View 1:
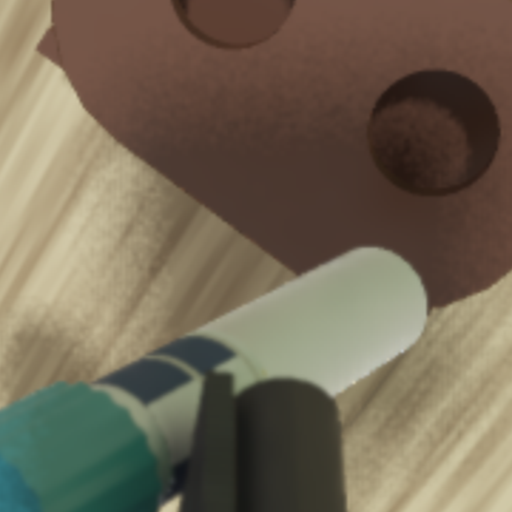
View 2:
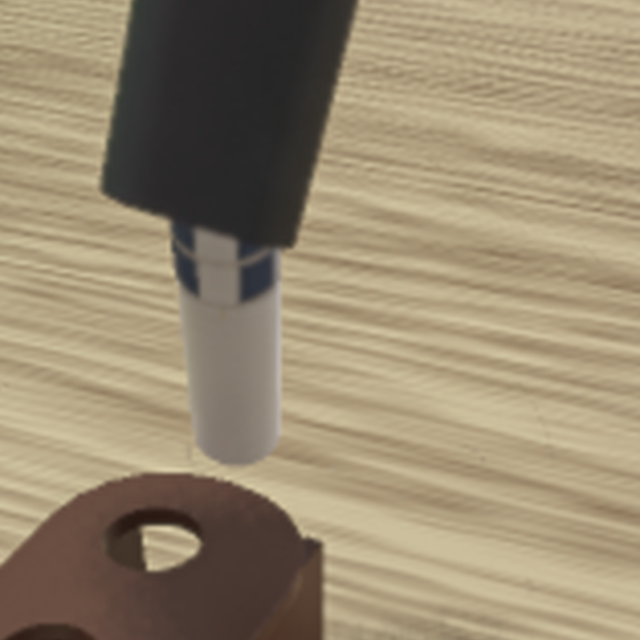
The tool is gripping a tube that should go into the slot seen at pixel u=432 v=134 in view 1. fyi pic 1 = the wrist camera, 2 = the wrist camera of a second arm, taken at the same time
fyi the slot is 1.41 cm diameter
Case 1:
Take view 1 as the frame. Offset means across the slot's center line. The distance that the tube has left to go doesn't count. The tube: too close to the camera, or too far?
Too far
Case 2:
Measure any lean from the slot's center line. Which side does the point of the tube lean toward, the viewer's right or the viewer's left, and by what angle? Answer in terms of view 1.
The viewer's right, 21°
